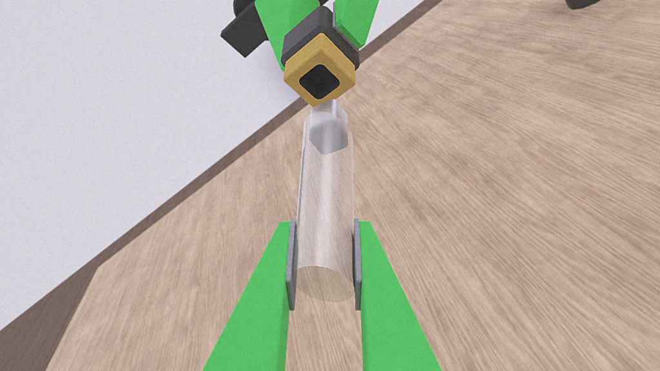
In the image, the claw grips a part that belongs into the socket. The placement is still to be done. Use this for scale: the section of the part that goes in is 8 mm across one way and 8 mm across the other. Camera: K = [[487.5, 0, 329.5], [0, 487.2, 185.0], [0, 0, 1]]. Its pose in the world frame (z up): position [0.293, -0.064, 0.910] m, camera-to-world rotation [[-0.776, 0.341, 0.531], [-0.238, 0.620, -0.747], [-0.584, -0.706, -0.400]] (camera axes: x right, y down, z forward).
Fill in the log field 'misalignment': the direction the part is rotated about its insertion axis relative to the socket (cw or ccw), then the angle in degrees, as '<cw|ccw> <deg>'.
cw 11.7
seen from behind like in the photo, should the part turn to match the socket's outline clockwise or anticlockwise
anticlockwise
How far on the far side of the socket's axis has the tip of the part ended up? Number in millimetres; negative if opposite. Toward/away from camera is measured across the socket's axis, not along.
3
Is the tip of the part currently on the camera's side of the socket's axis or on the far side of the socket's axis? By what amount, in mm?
3 mm to the far side
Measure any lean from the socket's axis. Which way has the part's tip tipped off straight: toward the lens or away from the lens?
Toward the lens, by 5.4°.
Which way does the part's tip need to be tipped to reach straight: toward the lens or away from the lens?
Away from the lens, by 5.4°.
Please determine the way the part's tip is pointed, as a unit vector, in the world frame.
[0.06, -0.96, 0.28]
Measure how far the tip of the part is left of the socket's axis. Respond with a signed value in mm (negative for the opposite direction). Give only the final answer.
-3
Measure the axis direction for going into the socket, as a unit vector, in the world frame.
[0.13, -0.97, 0.21]
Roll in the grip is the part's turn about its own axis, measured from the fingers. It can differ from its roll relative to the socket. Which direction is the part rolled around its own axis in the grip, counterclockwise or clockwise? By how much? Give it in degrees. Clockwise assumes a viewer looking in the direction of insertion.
29.0 degrees counterclockwise
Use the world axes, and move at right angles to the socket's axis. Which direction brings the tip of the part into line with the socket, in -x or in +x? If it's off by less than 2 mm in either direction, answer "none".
none
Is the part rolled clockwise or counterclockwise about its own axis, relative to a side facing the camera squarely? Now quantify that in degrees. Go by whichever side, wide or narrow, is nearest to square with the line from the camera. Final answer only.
31.5 degrees counterclockwise
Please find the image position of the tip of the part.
[329, 112]
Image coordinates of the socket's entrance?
[319, 82]
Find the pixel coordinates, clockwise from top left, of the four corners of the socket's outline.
[296, 81], [320, 61], [342, 83], [318, 101]
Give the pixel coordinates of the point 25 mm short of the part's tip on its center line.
[327, 183]
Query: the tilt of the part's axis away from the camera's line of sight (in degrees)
42.0
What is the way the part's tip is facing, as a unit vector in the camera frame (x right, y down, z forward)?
[0.02, -0.77, 0.64]
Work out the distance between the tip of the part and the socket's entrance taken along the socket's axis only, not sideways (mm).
9
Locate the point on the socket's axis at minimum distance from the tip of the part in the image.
[318, 101]
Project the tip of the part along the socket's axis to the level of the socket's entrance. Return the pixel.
[329, 92]
